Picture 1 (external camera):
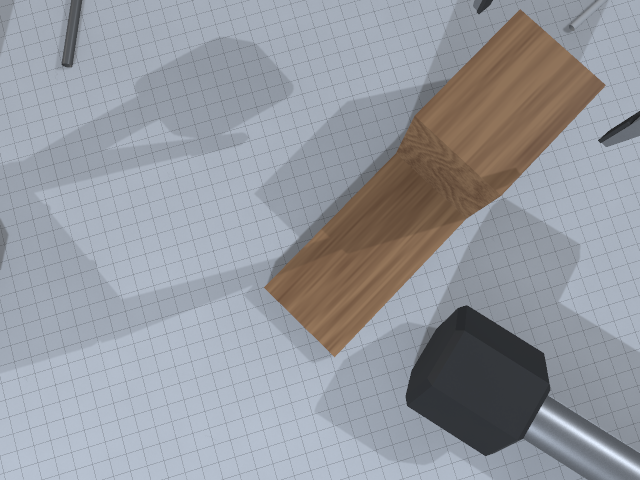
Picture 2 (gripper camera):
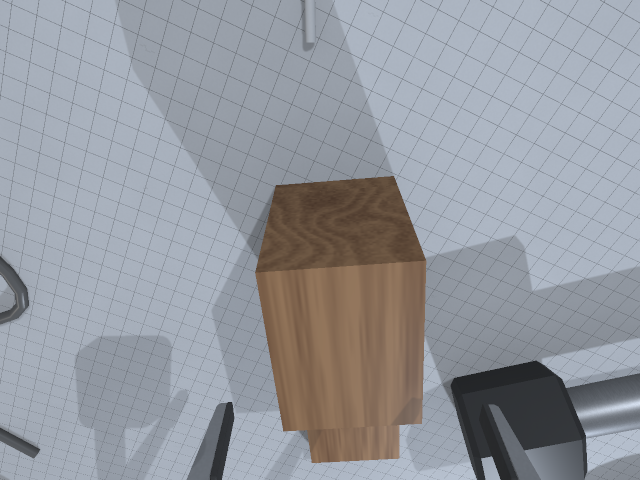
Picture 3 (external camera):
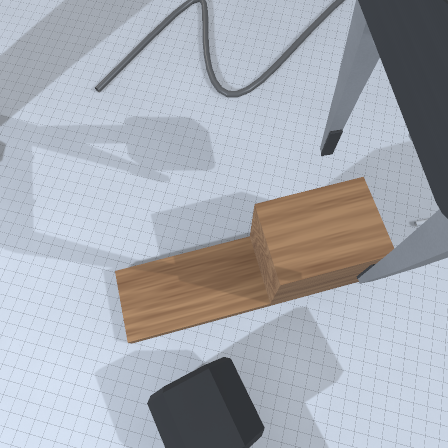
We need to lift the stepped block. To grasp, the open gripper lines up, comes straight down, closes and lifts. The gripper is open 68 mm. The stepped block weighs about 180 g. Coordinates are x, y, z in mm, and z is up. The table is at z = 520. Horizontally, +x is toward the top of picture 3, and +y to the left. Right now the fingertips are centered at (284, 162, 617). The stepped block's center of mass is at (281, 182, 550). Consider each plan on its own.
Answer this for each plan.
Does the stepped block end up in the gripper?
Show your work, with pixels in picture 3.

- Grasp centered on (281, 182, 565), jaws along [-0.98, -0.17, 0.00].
Open fingertips: (280, 199) and (305, 300)
Their height above the table: 45 mm
Way in: clear.
The fingers overlap it by 25 mm from their tips.
Width at the pads: 50 mm
Once gripped, the pads press on it about 5° from head-on.
Weight: about 180 g
Center of mass: (289, 254), 0 mm horizontally from the middle of where it's gripped
The pads can hold that.
Answer: Yes.

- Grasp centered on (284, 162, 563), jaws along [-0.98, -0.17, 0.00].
Open fingertips: (309, 196) and (336, 295)
Their height above the table: 43 mm
Way in: clear.
The fingers overlap it by 27 mm from their tips.
Width at the pads: 50 mm
Once gripped, the pads press on it about 5° from head-on.
Weight: about 180 g
Center of mass: (289, 254), 20 mm horizontally from the middle of where it's gripped
The pads can hold that.
Answer: Yes.

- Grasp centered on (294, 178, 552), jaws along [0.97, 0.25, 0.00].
Open fingertips: (278, 190) and (309, 283)
Their height above the table: 32 mm
Way in: a finger hits the stepped block at (328, 268).
Answer: No.

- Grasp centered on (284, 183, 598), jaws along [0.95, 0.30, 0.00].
Open fingertips: (277, 174) and (321, 283)
Their height above the table: 78 mm
Way in: clear.
Between the pads: nothing. They close 7 mm short of it.
Answer: No.

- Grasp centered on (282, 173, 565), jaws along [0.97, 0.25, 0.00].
Open fingertips: (289, 198) and (323, 297)
Their height above the table: 45 mm
Way in: clear.
The fingers overlap it by 25 mm from their tips.
Width at the pads: 50 mm
Once gripped, the pads press on it head-on.
Weight: about 180 g
Center of mass: (289, 254), 8 mm horizontally from the middle of where it's gripped
The pads can hold that.
Answer: Yes.
